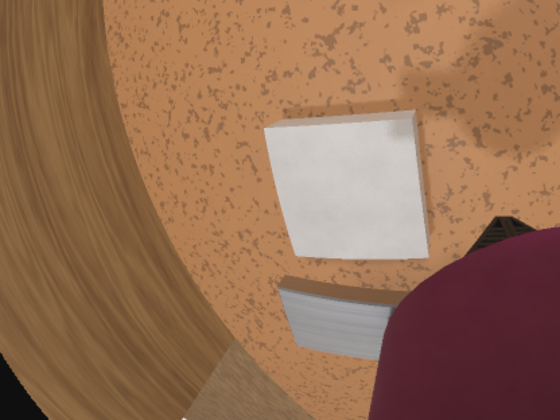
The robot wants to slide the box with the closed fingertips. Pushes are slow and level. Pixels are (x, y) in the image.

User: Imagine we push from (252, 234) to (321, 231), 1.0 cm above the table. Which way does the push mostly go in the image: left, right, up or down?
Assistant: right

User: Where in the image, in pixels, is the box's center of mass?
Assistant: (350, 189)

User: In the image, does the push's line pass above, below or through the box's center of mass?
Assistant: Below it

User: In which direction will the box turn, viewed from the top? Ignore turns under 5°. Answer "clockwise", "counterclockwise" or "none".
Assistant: counterclockwise
